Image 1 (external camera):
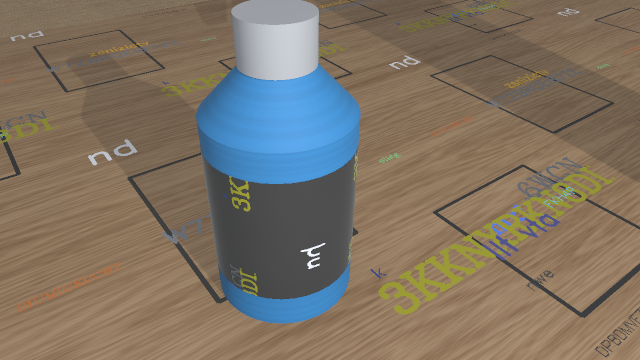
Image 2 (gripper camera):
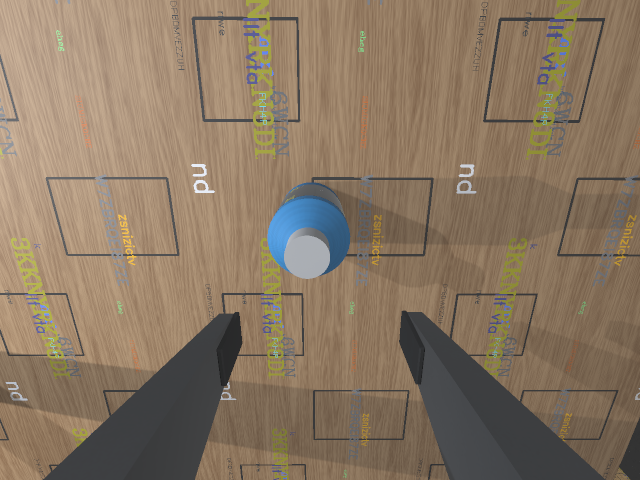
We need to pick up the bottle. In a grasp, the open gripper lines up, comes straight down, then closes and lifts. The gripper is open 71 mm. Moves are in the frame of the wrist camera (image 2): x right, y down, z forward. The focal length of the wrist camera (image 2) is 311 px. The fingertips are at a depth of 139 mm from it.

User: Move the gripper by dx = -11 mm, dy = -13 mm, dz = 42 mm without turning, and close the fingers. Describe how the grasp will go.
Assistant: The fingers miss it, and close on air.
